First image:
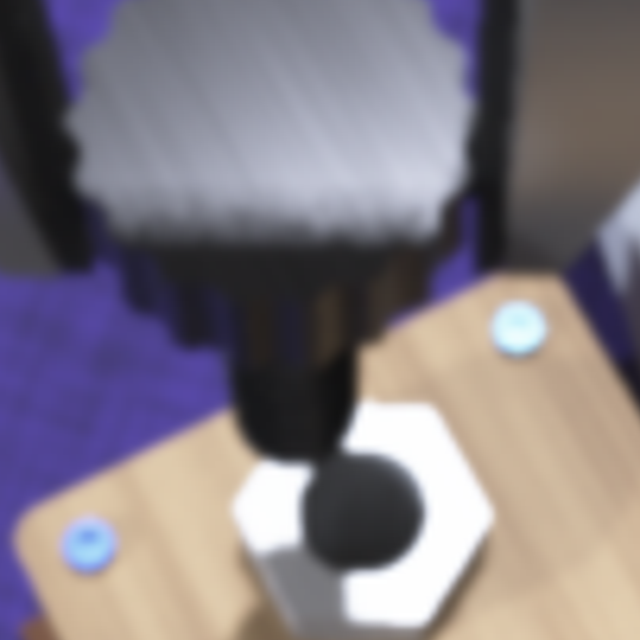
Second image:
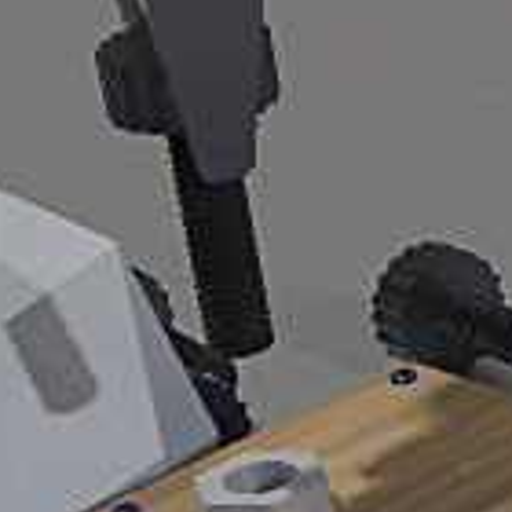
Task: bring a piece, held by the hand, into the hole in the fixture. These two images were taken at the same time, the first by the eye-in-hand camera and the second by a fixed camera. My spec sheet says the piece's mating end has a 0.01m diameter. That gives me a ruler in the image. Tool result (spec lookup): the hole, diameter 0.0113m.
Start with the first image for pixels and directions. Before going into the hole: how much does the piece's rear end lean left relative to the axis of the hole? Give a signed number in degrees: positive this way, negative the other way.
-0.6
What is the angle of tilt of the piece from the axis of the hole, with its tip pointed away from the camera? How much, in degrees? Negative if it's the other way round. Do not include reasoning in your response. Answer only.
-0.8
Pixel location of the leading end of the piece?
x=296, y=410
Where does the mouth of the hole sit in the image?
x=362, y=511
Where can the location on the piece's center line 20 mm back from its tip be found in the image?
x=287, y=301
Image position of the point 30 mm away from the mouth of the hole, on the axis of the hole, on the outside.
x=356, y=376
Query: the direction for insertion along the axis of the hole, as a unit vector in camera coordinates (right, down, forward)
[0.02, 0.33, 0.94]
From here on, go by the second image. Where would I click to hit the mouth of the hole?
x=260, y=477
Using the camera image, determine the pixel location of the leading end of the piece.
x=241, y=346
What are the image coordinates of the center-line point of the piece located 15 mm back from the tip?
x=222, y=249
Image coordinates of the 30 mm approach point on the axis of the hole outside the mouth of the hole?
x=227, y=290
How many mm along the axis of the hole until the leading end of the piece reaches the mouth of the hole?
22.9 mm
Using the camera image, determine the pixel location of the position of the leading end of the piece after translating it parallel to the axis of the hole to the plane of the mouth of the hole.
x=266, y=489
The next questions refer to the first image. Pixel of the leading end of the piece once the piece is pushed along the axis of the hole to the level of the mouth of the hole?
x=306, y=510
